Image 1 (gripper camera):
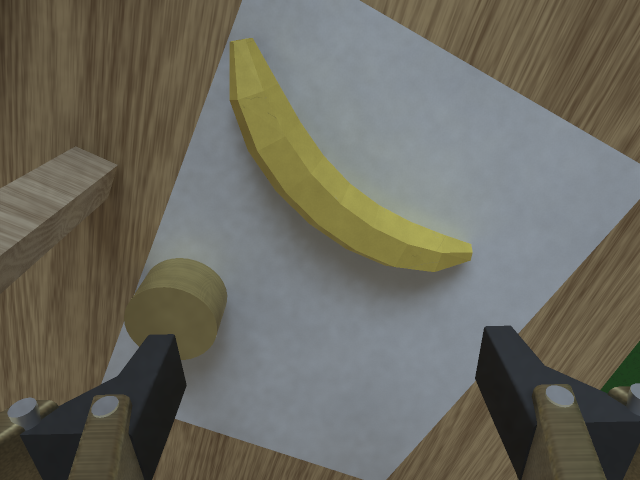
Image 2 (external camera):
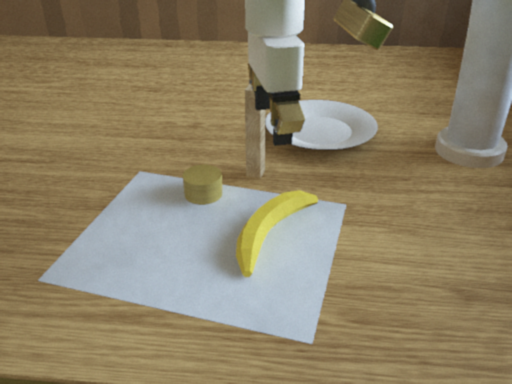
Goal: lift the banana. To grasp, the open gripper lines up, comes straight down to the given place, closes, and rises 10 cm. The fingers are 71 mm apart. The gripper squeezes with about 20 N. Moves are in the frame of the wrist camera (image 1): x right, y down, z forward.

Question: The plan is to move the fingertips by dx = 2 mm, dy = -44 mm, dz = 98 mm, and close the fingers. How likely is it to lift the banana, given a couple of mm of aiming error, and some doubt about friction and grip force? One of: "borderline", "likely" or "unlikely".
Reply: unlikely

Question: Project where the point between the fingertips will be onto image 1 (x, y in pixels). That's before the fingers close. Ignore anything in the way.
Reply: (329, 204)

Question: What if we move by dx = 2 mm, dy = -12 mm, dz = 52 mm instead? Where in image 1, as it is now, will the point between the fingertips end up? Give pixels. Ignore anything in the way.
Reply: (331, 284)

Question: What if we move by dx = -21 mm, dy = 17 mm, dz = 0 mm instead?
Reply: (239, 430)
